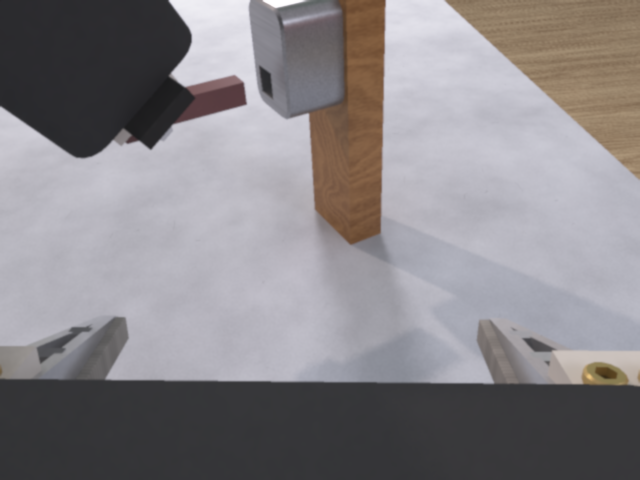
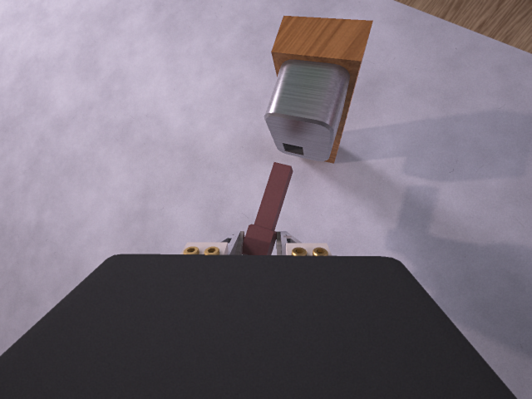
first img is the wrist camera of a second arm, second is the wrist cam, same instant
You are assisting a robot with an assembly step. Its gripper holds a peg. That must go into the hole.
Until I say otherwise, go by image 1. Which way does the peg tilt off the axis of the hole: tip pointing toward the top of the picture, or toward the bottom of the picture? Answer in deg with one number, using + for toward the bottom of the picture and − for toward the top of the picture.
0

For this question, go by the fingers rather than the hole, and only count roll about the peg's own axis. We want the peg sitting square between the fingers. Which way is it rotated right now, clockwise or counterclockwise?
Right now it's rotated counterclockwise, by 12°.

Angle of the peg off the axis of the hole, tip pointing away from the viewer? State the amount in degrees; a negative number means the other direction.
0

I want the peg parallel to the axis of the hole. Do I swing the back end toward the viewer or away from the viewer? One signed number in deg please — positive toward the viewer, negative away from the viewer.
0

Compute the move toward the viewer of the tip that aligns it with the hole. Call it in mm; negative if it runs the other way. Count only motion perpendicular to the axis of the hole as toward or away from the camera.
2.7

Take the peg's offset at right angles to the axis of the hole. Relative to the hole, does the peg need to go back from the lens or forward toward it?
Forward toward the lens, 2.7 mm.
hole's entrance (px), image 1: (266, 82)
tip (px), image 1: (240, 89)
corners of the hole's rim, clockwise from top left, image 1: (259, 65), (270, 74), (273, 99), (261, 90)
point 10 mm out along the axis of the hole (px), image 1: (244, 88)
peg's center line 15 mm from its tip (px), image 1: (207, 98)
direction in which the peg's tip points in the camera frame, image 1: [0.87, -0.33, 0.36]
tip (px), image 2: (283, 166)
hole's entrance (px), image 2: (293, 149)
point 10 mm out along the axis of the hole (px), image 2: (287, 165)
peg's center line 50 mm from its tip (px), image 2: (257, 251)
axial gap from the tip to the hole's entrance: 10.8 mm
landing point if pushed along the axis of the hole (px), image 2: (289, 149)
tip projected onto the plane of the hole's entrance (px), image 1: (264, 83)

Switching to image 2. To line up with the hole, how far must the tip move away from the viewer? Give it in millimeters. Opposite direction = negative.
-1.8

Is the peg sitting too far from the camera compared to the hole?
Yes
